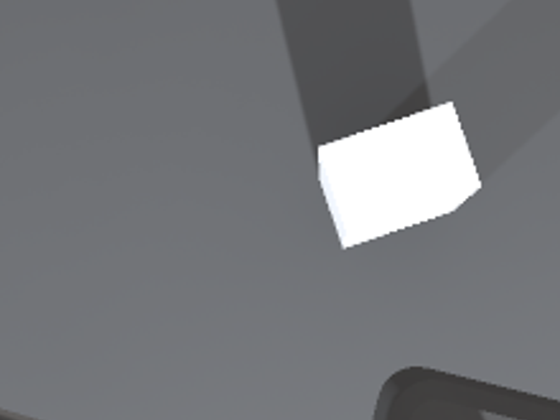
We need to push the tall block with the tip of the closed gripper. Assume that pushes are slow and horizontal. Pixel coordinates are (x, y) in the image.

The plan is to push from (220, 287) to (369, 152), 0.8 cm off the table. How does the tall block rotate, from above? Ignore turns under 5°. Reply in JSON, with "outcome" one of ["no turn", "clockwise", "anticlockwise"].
{"outcome": "clockwise"}
